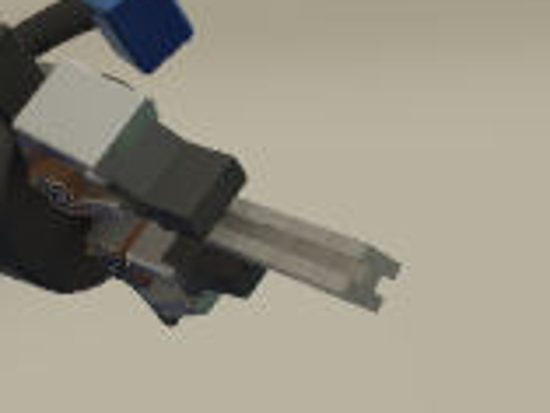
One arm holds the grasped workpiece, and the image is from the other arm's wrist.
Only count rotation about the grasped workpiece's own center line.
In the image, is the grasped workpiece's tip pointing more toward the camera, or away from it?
Toward
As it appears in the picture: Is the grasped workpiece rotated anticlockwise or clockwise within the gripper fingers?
Anticlockwise
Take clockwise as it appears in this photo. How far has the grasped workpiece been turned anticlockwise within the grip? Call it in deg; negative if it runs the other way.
18
